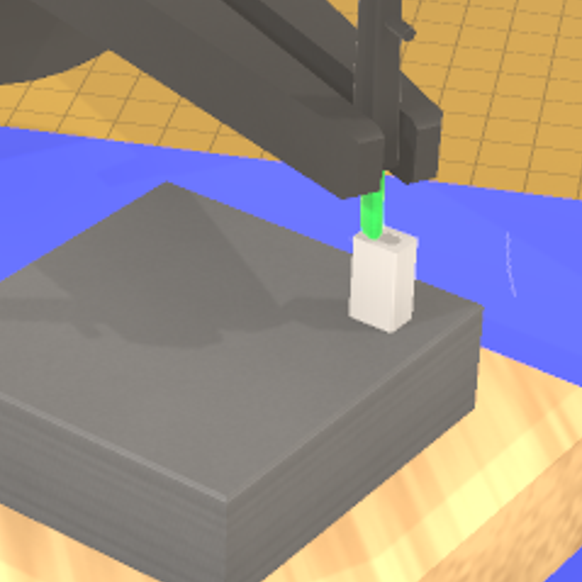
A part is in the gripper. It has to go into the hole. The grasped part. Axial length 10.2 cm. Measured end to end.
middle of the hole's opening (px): (385, 237)
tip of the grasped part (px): (371, 234)
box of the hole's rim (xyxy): [370, 230, 400, 244]
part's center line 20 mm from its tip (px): (376, 107)
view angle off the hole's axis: 60°
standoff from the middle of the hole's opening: 1.1 mm
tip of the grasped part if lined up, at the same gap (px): (386, 230)
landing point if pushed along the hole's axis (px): (370, 241)
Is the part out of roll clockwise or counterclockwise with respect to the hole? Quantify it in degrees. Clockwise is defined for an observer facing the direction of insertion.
Hard to tell from this view: somewhere between 36° clockwise and 3° counterclockwise. I'd look again from closer, or from another side.
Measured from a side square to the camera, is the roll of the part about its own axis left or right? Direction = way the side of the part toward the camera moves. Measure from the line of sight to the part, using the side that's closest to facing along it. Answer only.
right
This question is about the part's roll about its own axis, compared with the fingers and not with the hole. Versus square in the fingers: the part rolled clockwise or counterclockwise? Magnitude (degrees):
Hard to tell from this view: somewhere between 12° clockwise and 27° counterclockwise. A closer look or another angle would help.
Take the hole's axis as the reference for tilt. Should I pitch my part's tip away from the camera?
No.
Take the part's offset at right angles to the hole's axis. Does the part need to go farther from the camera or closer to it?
Farther from the camera, by 1.2 mm.
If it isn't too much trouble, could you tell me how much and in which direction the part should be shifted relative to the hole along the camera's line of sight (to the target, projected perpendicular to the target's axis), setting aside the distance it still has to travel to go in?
1.2 mm away from the camera
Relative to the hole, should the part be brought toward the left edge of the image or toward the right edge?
It should be brought toward the right edge.
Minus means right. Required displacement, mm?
-2.0 mm
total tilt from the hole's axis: 2°
